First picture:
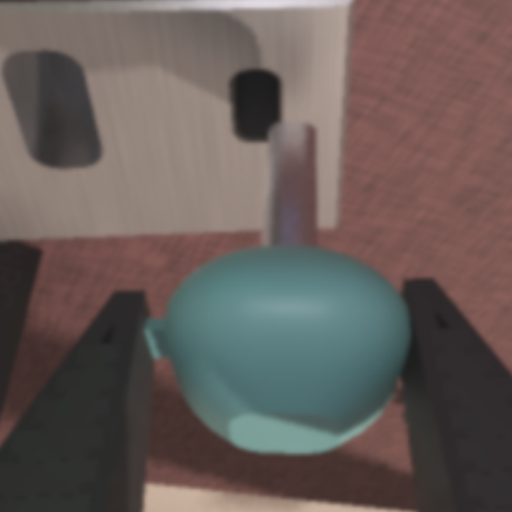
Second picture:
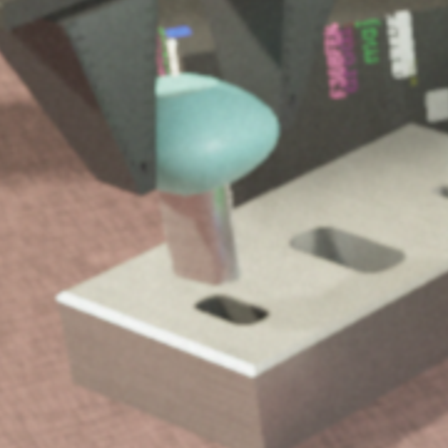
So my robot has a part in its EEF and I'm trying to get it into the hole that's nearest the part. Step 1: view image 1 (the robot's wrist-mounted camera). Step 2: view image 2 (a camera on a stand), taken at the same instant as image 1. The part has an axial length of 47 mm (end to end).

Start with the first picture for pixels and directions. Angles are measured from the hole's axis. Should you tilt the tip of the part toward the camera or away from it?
away
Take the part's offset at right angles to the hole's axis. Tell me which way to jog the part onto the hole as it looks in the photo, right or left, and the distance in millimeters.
Left, 6.9 millimeters
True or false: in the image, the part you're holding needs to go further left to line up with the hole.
True
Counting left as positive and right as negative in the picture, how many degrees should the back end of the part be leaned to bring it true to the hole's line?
-4°
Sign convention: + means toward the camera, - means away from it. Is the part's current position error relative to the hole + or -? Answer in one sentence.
The error is +.
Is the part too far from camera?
No
